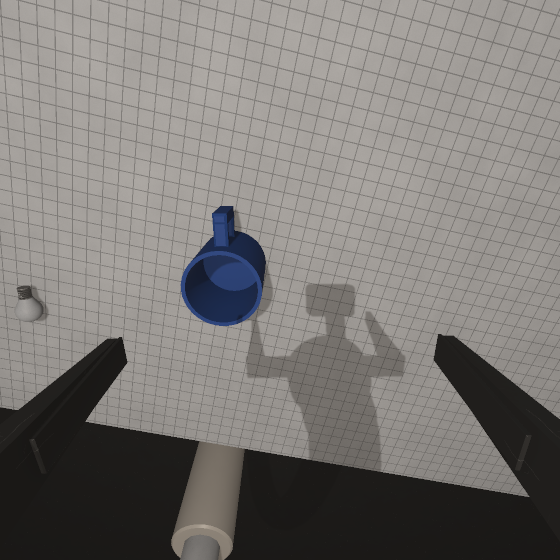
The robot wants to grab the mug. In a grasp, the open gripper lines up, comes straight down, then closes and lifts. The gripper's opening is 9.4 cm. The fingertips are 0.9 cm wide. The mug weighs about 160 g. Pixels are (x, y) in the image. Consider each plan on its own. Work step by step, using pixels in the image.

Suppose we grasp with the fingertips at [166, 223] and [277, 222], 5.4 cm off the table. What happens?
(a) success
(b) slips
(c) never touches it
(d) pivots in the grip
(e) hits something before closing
Way in: clear.
The fingers overlap it by 1.0 cm from their tips.
Width at the pads: 1.1 cm
Once gripped, the pads press on it head-on.
Weight: about 160 g
Center of mass: [228, 266], 4.6 cm horizontally from the middle of where it's gripped
The pads can hold that.
Answer: a

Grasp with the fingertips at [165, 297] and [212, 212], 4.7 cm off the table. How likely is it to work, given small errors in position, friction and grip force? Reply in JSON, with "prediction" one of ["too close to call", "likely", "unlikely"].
Way in: a finger hits the mug at [214, 216].
Answer: {"prediction": "unlikely"}

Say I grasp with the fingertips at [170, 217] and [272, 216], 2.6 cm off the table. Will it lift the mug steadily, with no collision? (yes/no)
Way in: clear.
The fingers overlap it by 3.7 cm from their tips.
Width at the pads: 1.2 cm
Once gripped, the pads press on it head-on.
Weight: about 160 g
Center of mass: [228, 266], 4.7 cm horizontally from the middle of where it's gripped
The pads can hold that.
Answer: yes

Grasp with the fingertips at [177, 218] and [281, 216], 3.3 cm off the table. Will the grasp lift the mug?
Way in: clear.
The fingers overlap it by 3.1 cm from their tips.
Width at the pads: 1.2 cm
Once gripped, the pads press on it head-on.
Weight: about 160 g
Center of mass: [228, 266], 4.7 cm horizontally from the middle of where it's gripped
The pads can hold that.
Answer: Yes.

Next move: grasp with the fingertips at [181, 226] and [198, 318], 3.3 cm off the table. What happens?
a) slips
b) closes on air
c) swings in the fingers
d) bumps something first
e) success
Way in: clear.
The fingers overlap it by 4.2 cm from their tips.
They meet a corner or a slope.
That's too steep for friction to hold.
Answer: a
